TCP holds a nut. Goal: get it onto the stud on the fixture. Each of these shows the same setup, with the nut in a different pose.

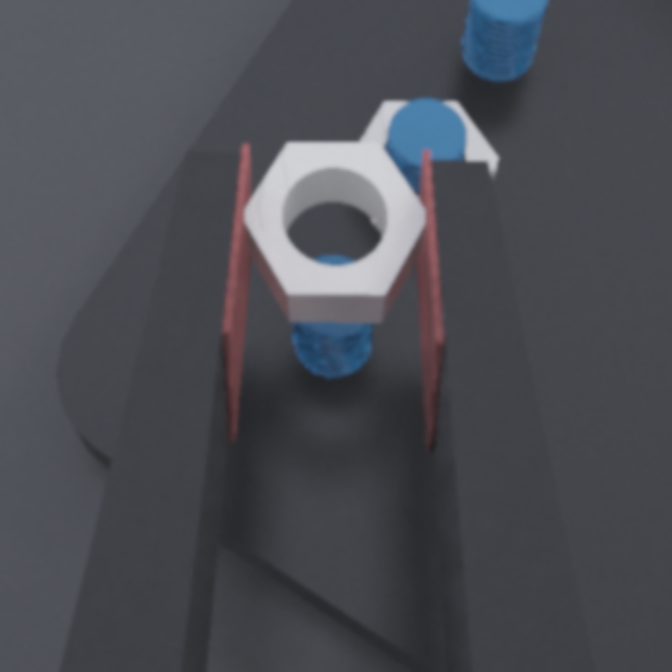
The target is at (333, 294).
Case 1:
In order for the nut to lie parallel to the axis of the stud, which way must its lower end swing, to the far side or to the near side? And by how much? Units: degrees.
0 degrees

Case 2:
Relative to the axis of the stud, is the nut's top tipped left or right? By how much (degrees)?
0 degrees

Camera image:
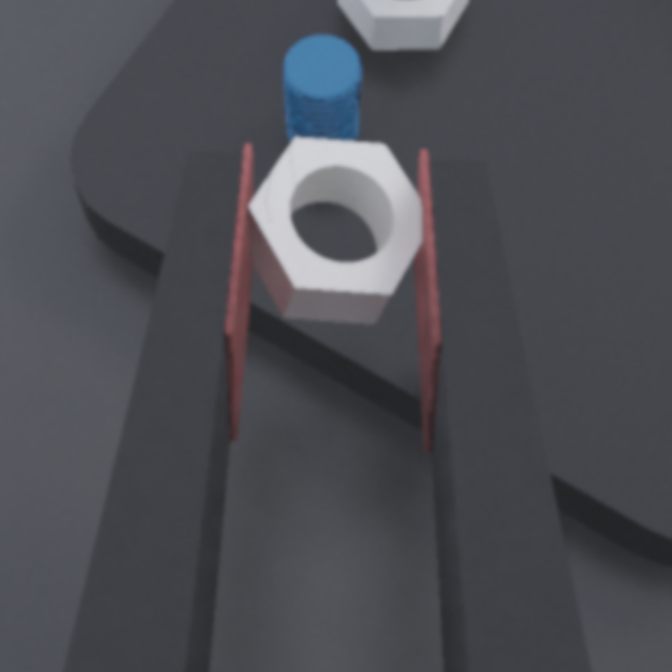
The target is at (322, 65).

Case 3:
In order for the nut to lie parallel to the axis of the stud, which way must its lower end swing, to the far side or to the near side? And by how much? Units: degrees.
near side, 1 degree

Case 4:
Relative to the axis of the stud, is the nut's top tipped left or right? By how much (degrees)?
right, 9 degrees

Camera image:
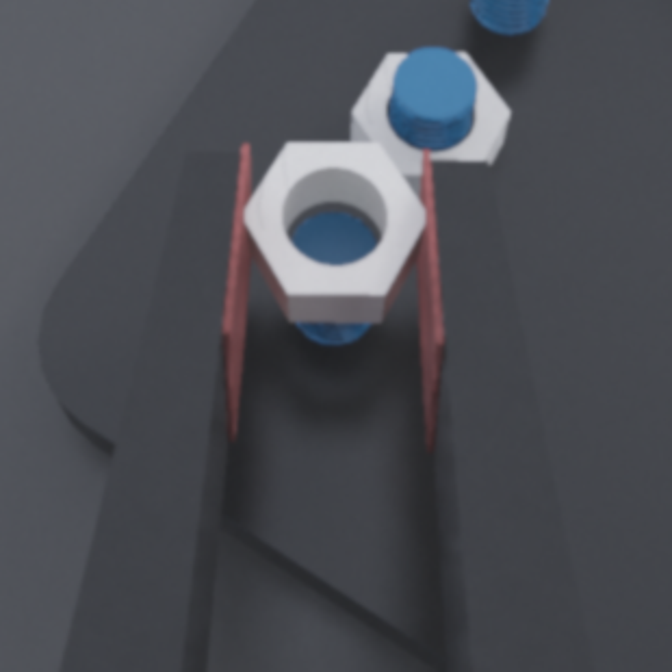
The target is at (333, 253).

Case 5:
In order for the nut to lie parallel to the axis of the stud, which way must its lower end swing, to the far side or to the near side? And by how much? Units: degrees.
0 degrees

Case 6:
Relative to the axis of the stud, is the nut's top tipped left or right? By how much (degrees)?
0 degrees

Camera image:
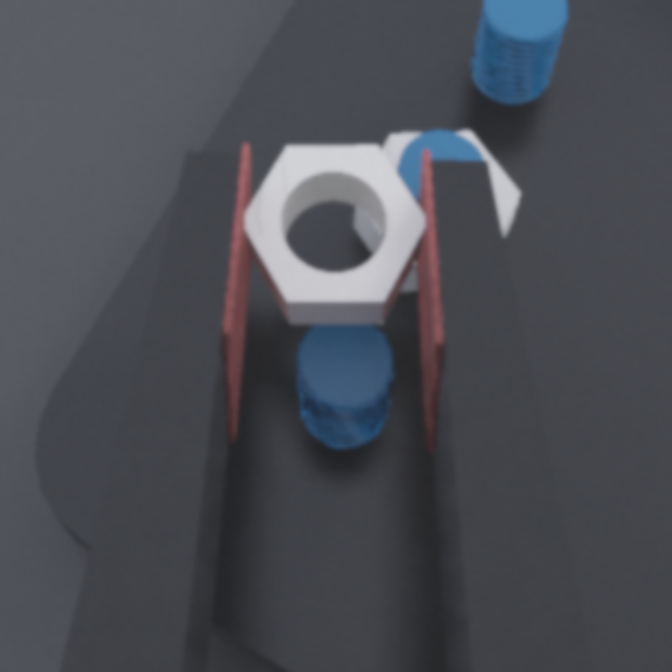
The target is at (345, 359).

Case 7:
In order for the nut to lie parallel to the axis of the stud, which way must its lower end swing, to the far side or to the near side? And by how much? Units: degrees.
near side, 4 degrees

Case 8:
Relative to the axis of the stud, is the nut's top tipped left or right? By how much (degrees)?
left, 1 degree

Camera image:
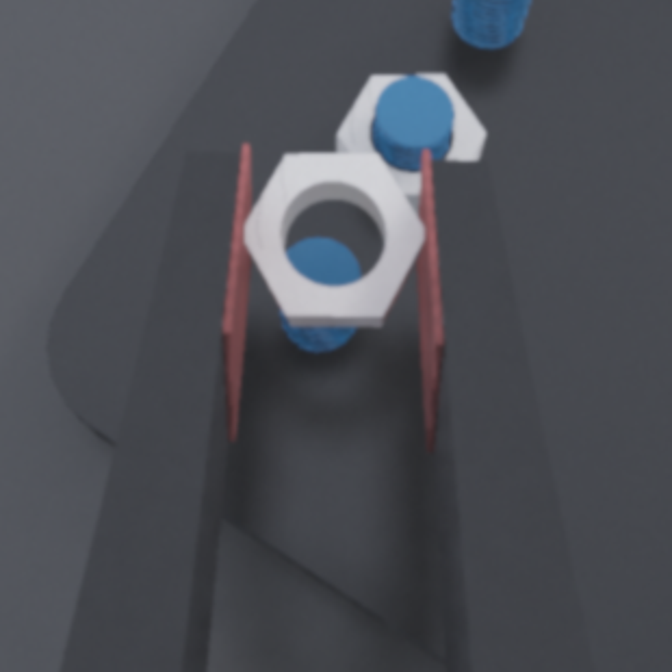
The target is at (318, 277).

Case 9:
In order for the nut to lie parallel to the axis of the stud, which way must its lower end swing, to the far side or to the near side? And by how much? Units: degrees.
near side, 7 degrees

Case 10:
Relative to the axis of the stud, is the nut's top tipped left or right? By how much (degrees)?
left, 1 degree

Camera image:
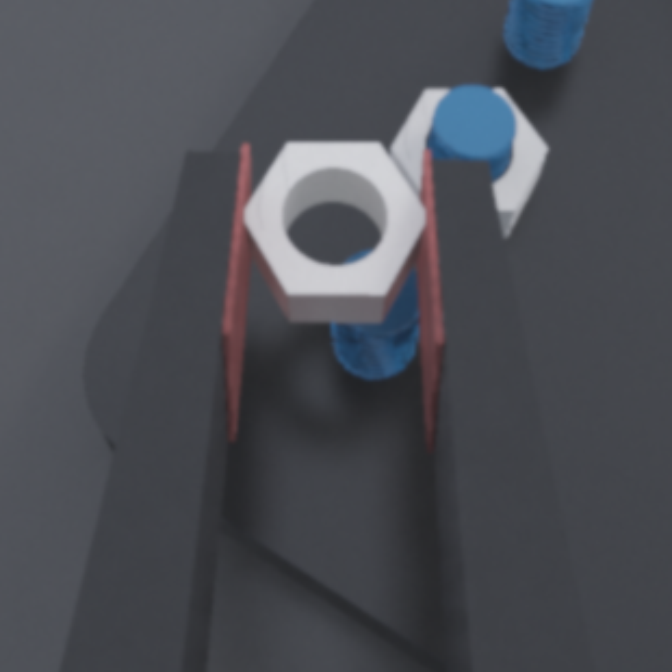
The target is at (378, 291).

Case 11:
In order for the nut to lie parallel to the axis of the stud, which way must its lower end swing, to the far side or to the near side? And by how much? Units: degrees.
0 degrees

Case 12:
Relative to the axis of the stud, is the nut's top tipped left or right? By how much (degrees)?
0 degrees

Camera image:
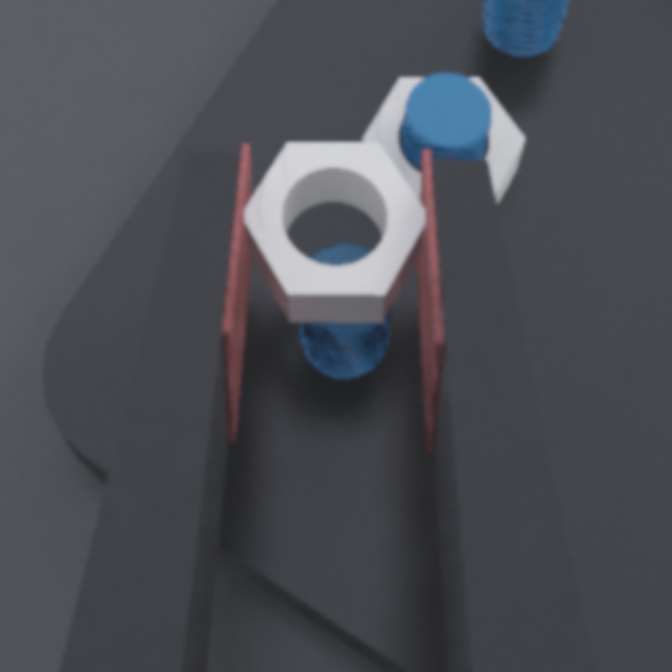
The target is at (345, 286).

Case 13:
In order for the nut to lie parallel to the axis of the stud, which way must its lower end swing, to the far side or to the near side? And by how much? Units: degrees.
0 degrees

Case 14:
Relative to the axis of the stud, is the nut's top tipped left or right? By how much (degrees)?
0 degrees

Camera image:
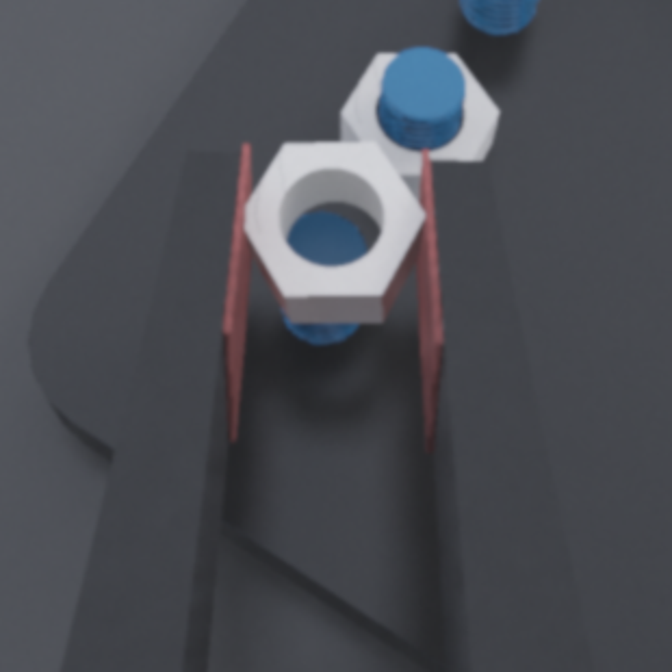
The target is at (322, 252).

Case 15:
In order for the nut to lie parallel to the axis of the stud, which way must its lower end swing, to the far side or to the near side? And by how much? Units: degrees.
near side, 1 degree

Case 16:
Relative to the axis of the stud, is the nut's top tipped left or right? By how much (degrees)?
left, 3 degrees
